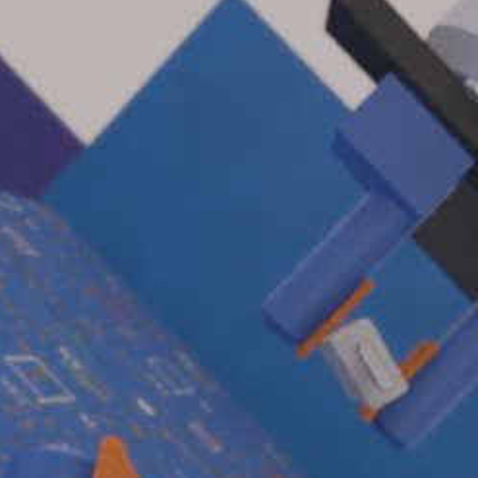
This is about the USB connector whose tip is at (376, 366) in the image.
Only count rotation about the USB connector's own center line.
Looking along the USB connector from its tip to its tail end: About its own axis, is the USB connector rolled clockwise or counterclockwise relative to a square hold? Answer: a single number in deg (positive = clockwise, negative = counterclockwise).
15
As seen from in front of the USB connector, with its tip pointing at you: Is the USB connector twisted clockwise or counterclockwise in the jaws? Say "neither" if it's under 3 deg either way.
Clockwise
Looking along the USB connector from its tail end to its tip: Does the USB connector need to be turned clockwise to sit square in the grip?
Yes
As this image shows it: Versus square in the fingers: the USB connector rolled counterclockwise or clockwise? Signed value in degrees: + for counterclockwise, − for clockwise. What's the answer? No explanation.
-15
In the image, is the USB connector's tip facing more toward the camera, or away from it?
Toward
